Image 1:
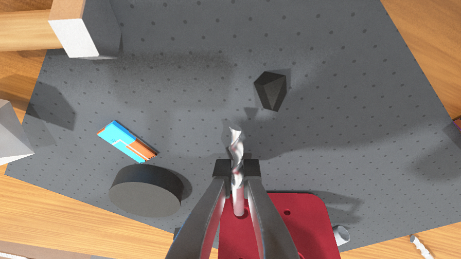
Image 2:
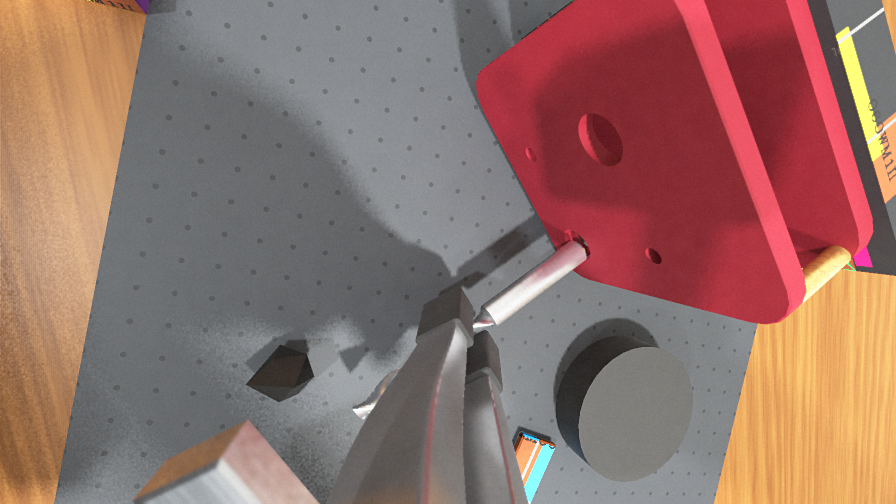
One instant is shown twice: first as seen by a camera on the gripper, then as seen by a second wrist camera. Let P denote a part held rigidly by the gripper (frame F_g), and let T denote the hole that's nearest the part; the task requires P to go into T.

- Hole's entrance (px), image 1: (241, 211)
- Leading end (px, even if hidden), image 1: (239, 211)
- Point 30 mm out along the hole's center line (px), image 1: (240, 191)
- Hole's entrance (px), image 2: (577, 244)
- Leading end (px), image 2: (579, 249)
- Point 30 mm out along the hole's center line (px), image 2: (511, 293)
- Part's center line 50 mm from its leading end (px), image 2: (466, 332)
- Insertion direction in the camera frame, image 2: [0.81, -0.55, 0.21]
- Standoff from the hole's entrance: 0.2 mm
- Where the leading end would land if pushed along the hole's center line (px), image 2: (579, 249)
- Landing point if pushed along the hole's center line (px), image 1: (239, 211)
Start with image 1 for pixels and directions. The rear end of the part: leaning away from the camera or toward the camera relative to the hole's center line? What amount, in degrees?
0°
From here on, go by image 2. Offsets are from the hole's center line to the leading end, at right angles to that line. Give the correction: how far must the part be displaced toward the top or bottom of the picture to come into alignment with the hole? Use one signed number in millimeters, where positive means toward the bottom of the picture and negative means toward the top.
-1.7 mm
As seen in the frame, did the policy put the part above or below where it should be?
Below
